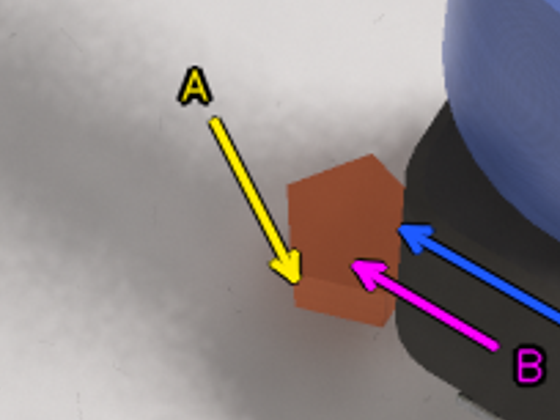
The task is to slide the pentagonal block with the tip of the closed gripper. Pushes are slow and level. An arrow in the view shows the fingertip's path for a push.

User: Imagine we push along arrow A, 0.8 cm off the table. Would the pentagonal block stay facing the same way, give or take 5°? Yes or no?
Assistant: No

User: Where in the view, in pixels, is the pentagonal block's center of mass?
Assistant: [353, 242]

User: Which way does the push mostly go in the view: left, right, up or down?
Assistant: down
